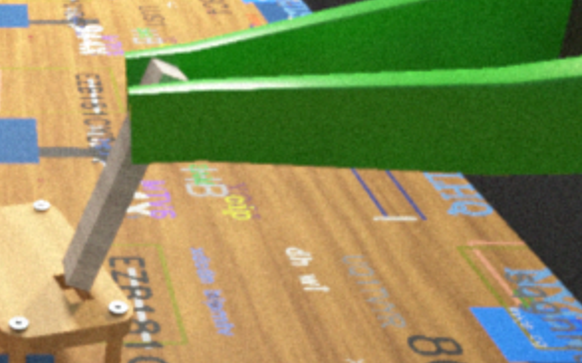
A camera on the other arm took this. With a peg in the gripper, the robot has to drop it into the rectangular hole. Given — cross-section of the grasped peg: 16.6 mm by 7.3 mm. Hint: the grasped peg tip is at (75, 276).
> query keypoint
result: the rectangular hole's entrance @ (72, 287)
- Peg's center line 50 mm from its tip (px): (145, 123)
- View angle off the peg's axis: 69.1°
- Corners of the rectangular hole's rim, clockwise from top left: (51, 275), (74, 272), (94, 299), (70, 303)
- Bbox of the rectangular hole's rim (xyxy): [51, 272, 94, 303]
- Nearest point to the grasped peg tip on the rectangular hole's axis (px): (73, 278)
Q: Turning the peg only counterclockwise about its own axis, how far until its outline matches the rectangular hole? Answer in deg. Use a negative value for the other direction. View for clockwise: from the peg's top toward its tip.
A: +15.5
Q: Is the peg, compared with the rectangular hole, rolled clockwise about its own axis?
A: Yes
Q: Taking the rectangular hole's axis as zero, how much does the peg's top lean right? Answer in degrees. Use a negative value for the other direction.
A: +19.0
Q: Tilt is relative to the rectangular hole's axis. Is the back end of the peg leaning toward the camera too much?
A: No
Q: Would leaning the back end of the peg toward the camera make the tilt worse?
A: No
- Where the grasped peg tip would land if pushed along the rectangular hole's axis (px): (74, 284)
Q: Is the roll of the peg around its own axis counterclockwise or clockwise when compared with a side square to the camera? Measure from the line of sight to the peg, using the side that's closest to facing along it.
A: Counterclockwise
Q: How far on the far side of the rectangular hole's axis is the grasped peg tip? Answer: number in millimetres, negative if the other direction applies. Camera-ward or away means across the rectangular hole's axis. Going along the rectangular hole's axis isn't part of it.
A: +1.6
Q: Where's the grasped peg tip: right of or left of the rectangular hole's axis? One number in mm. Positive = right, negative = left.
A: +0.5
